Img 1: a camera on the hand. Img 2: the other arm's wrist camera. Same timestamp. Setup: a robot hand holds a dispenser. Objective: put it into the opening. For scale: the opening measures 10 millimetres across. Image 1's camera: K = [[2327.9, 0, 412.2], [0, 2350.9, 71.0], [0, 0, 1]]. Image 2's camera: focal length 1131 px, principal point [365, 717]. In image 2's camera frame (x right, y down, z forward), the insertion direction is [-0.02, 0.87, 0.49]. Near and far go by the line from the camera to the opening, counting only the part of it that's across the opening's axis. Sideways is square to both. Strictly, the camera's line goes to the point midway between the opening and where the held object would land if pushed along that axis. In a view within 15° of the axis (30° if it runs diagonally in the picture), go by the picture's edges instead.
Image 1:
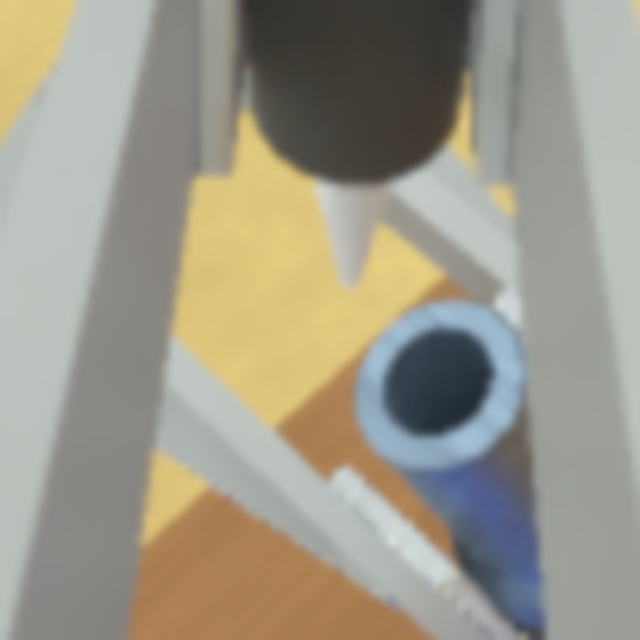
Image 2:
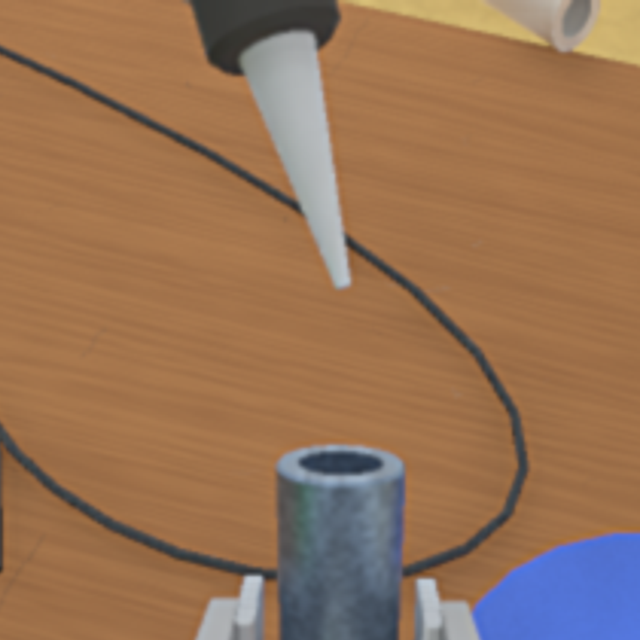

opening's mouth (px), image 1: [437, 381]
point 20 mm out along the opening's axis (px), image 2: [342, 279]
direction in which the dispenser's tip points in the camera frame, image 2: [0.28, 0.93, 0.24]
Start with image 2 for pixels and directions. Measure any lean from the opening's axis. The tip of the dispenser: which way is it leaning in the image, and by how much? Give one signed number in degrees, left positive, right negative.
-17°
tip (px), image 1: [350, 278]
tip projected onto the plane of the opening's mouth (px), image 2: [341, 462]
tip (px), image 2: [343, 286]
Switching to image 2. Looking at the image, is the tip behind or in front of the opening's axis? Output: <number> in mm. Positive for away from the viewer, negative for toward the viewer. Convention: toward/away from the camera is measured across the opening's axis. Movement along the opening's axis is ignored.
0
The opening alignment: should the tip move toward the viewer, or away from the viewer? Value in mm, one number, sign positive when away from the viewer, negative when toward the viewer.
0
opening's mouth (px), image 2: [340, 462]
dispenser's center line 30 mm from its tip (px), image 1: [357, 50]
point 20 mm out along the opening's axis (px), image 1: [346, 272]
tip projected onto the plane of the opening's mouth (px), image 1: [437, 382]
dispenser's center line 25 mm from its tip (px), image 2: [273, 37]
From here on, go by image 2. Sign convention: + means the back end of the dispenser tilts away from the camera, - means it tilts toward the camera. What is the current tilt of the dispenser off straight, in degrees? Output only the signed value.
+15
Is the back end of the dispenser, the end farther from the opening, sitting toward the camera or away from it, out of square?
Away from it
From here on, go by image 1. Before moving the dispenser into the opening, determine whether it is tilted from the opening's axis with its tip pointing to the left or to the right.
left
